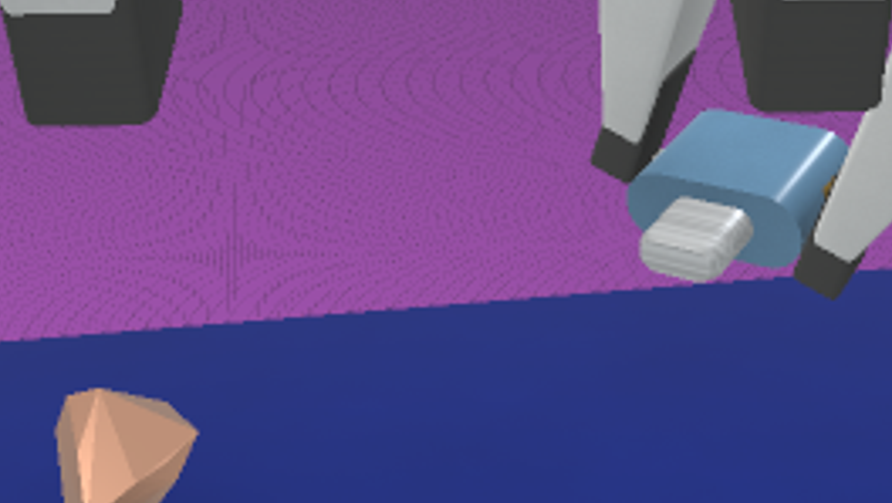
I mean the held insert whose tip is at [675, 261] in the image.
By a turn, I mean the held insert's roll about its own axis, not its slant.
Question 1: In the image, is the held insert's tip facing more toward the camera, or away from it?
Toward
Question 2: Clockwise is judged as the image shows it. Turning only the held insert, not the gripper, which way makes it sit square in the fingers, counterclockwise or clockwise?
Clockwise
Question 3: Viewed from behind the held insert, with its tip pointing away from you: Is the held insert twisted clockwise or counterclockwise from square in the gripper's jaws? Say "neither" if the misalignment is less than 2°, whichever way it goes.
Clockwise
